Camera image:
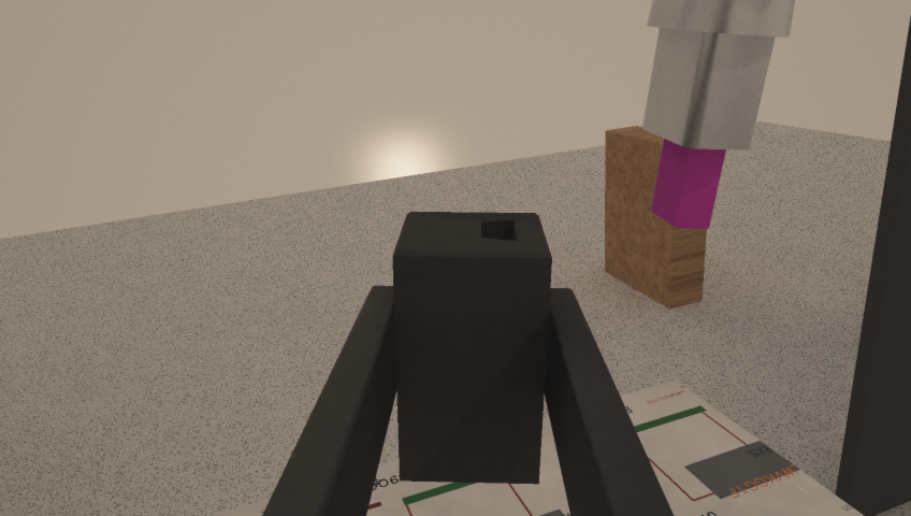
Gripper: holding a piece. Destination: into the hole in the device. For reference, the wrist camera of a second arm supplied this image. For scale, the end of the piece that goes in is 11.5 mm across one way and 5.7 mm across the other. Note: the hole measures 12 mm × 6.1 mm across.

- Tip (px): (676,219)
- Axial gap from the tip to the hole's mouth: 2 mm
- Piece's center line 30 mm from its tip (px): (711,43)

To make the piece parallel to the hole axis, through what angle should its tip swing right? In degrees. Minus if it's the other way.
4

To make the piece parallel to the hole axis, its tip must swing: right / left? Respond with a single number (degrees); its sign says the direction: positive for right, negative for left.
4
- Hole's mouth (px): (498,229)
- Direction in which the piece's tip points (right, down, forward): [-0.06, 0.93, 0.37]

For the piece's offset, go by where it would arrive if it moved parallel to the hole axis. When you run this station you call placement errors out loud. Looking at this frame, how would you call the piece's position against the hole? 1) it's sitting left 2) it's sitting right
2

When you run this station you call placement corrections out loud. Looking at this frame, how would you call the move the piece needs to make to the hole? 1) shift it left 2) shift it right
1

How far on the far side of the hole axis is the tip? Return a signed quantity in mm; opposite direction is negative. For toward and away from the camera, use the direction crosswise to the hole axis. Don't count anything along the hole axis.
7

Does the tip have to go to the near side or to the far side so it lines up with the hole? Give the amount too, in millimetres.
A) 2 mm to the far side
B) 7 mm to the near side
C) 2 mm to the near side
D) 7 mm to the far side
B

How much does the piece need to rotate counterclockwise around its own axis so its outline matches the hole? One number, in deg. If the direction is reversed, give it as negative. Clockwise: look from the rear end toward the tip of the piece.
-13
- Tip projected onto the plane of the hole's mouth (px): (675,229)
